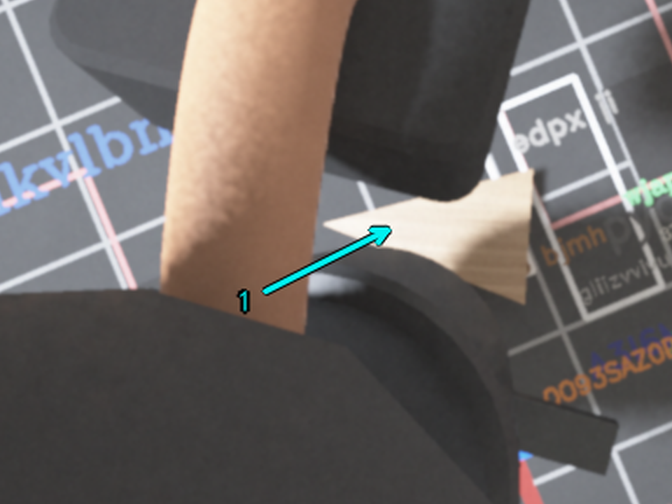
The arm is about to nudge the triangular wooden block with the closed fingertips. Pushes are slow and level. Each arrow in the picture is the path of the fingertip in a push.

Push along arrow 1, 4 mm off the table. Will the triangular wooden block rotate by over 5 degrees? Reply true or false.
true
